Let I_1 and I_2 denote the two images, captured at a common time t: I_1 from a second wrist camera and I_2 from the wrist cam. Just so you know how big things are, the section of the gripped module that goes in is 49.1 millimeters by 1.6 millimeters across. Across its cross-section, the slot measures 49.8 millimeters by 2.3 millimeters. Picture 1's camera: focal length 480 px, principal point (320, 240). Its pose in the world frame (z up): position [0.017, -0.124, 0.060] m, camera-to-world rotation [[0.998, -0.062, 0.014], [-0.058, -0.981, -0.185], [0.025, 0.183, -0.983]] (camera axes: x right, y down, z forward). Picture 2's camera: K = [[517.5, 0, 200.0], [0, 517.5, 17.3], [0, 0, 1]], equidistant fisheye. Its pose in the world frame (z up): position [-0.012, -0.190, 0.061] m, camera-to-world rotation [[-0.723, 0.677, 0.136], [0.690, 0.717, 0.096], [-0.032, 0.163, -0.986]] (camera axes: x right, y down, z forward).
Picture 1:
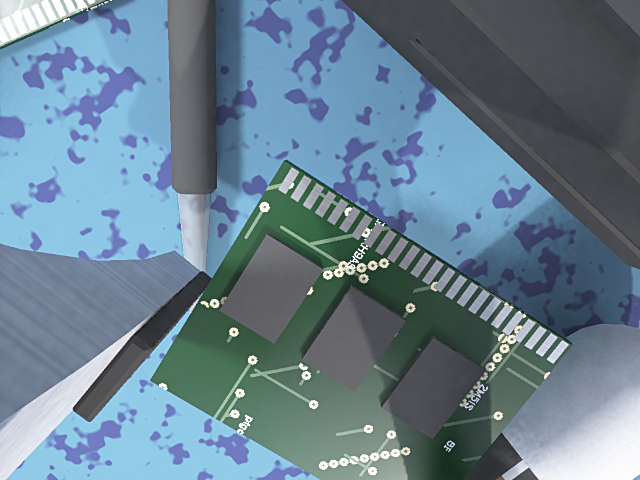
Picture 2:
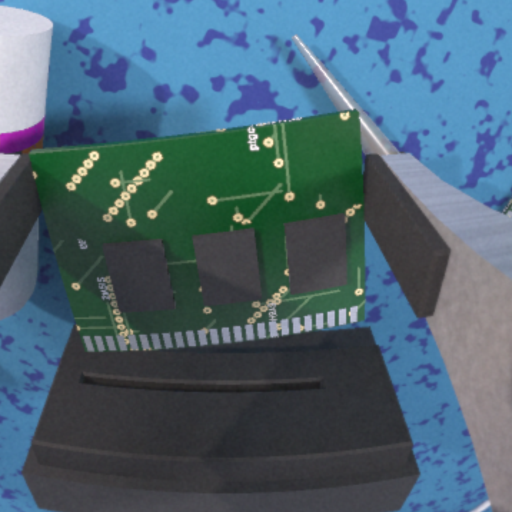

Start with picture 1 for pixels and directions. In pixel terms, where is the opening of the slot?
(534, 154)
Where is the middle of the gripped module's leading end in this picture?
(432, 253)
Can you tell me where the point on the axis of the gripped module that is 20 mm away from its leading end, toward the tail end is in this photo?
(354, 361)
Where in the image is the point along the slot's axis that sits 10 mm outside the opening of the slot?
(489, 204)
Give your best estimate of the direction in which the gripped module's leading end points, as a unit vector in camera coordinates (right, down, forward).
[0.54, -0.82, -0.19]
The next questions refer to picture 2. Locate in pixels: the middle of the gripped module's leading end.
(224, 341)
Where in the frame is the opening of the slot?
(201, 386)
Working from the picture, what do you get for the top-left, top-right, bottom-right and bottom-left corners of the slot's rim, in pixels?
(84, 374), (321, 379), (322, 386), (82, 381)
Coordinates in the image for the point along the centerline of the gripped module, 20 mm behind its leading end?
(209, 249)
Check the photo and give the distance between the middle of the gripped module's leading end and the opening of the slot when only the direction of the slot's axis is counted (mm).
21
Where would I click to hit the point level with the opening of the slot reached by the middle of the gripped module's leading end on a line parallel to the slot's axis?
(221, 411)
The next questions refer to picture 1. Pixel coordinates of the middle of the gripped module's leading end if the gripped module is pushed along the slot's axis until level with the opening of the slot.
(538, 135)
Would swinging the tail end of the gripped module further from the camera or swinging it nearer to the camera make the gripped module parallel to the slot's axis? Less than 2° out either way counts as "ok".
nearer
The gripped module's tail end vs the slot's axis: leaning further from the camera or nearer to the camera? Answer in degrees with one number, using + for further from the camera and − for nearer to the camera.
6
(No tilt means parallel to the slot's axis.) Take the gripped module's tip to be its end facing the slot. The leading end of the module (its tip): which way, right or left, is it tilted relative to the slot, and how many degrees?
Left, 6°
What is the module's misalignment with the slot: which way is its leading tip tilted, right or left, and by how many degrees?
Left, 6 degrees
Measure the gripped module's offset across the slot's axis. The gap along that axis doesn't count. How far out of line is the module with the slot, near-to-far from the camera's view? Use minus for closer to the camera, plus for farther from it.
-8 mm
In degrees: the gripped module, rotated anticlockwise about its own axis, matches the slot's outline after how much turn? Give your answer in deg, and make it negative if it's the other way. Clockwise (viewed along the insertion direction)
-2
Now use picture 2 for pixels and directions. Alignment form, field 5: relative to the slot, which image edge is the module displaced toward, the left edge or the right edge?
Right edge
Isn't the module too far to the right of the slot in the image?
Yes
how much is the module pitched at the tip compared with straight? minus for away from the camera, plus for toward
+3°
